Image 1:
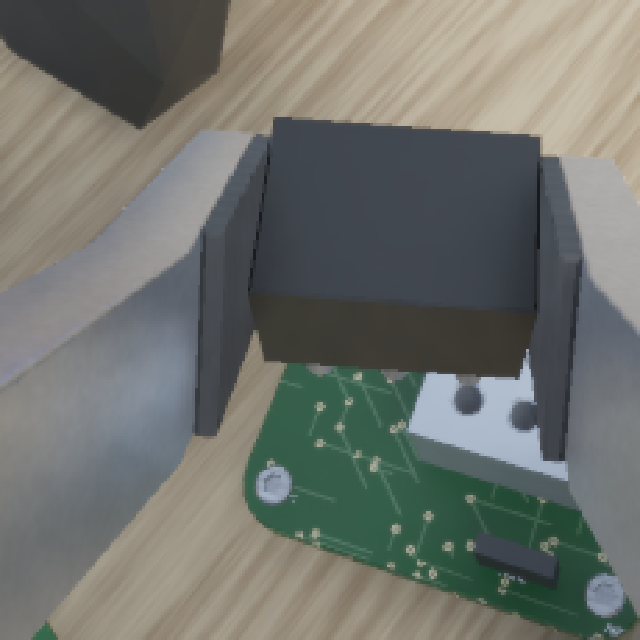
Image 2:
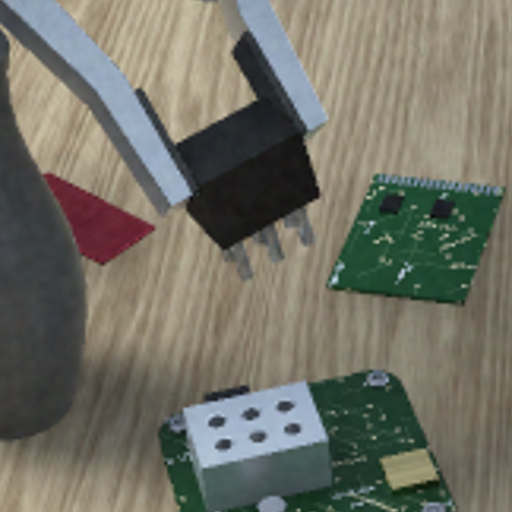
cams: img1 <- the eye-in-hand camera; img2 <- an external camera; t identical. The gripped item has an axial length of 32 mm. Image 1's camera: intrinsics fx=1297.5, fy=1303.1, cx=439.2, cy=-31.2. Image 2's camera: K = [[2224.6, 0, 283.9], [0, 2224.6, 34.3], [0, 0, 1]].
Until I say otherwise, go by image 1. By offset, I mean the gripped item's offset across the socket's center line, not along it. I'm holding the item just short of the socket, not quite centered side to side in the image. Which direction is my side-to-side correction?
Rightward.
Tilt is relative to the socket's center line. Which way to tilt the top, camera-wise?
Away from the camera.
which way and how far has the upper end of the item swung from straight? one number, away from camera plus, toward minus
-5°
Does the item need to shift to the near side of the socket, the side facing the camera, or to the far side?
far
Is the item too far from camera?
No
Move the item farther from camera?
Yes
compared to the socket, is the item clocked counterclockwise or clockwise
counterclockwise
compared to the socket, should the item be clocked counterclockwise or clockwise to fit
clockwise
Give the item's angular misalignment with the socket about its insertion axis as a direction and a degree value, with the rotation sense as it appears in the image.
anticlockwise 15 deg
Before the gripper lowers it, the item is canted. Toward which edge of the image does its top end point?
Right
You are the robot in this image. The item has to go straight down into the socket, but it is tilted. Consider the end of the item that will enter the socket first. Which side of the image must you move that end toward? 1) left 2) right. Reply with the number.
2
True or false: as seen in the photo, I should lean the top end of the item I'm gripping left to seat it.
True
